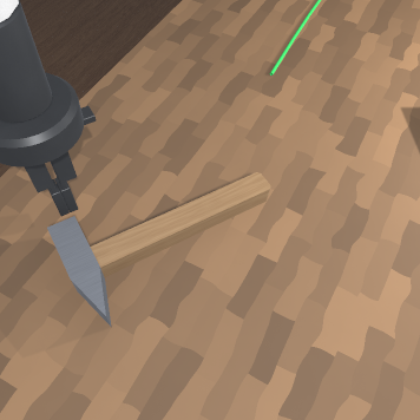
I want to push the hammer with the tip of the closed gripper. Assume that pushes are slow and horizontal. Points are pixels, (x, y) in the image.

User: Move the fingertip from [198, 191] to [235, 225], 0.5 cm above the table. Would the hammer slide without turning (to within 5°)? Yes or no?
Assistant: No
